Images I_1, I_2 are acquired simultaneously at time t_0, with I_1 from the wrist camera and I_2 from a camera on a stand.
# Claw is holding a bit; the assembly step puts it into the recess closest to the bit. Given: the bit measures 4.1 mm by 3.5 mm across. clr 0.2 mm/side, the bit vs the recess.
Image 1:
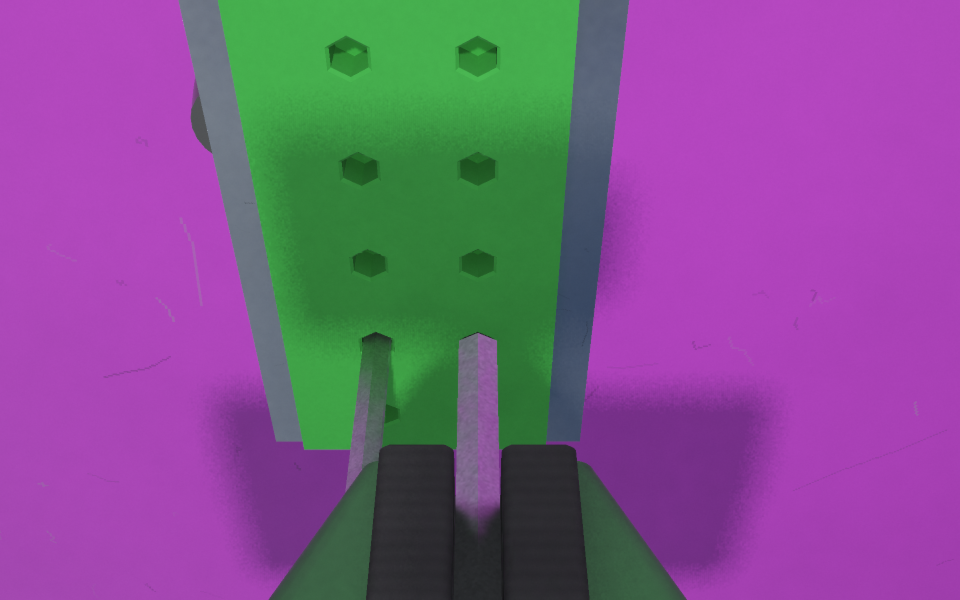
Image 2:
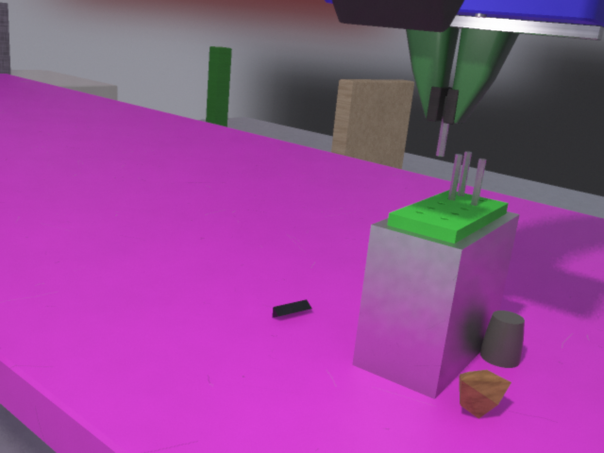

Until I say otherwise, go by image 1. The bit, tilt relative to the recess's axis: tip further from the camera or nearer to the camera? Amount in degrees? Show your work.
If it were straight, the bit would be seen about 46° from end-on
It's seen about 46° from end-on
Its back end leans 46 - 46 = 0°
Answer: 0 degrees
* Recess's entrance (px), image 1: (477, 171)
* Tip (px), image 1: (477, 346)
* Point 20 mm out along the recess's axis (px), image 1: (477, 288)
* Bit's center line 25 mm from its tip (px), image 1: (477, 582)
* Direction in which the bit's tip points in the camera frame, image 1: [0.00, -0.68, 0.73]
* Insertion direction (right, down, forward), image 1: [0.00, -0.68, 0.73]
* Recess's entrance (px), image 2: (431, 207)
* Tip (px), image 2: (439, 156)
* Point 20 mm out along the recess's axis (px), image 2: (437, 171)
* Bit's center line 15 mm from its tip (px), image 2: (444, 127)
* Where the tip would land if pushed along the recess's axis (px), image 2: (431, 207)
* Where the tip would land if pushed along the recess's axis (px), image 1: (477, 171)
